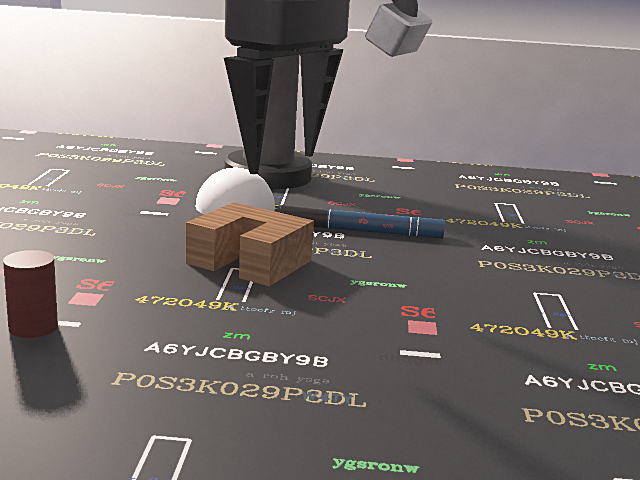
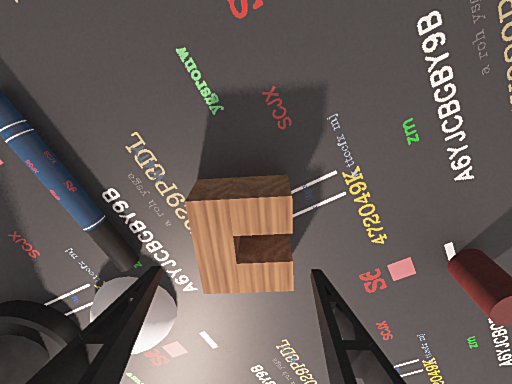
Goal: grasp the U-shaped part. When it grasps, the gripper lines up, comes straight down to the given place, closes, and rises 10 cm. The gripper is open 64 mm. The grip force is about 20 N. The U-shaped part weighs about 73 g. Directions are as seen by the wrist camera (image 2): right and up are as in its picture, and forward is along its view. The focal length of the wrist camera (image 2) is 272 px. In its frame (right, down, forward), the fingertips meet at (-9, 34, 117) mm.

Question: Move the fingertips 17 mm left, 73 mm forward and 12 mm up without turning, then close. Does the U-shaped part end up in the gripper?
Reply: Yes
